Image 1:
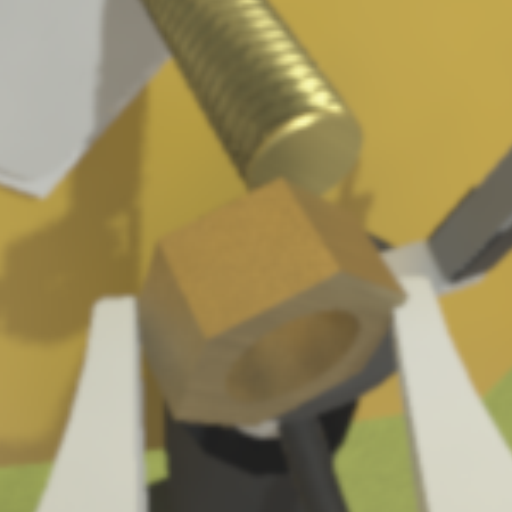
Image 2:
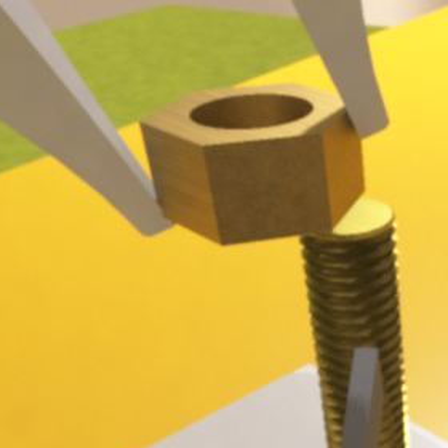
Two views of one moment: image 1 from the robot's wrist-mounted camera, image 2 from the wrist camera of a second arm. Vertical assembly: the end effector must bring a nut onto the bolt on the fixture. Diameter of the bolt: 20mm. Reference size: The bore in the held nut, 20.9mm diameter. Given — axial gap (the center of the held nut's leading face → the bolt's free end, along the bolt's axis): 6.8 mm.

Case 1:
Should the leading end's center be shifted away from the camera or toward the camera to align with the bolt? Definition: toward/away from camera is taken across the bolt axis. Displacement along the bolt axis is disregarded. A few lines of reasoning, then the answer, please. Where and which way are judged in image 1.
Image 1: leading end at (242, 266), bolt at (308, 163)
Image 2: leading end at (266, 204), bolt at (346, 215)
Let g be the gap along the axis, d the offset away from image 1's camera, and s the offset to the right in image 1
s ≈ -16.3 mm
In image 1 it looks 7.2 mm out along the axis: 0.81 g + 0.58 d + 0.05 s = 7.2
In image 2 it looks 2.9 mm out along the axis: 0.92 g - 0.37 d + 0.12 s = 2.9
Solving: g = 6.9 mm, d = 4.1 mm
=> toward
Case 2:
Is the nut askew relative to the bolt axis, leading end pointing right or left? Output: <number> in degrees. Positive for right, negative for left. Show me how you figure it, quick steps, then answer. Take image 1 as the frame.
Leading end at (242, 266)
10 mm back along its center line: (271, 319)
If it were straight, that would be at (271, 319)
The difference has a component of 0.0 px right
At about 7.01 px/mm, that's 0.0 / 7.01 = 0.0 mm
Its back end leans asin(0.0 / 10) = 0° that way
=> 0
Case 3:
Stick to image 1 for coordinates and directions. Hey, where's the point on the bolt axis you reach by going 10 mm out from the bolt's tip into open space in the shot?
(340, 211)
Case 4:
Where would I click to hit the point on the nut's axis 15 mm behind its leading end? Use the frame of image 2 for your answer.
(254, 122)
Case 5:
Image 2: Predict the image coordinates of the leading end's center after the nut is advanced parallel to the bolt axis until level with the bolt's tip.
(271, 238)
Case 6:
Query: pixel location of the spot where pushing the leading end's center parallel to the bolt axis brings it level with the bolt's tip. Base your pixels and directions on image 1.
(224, 233)
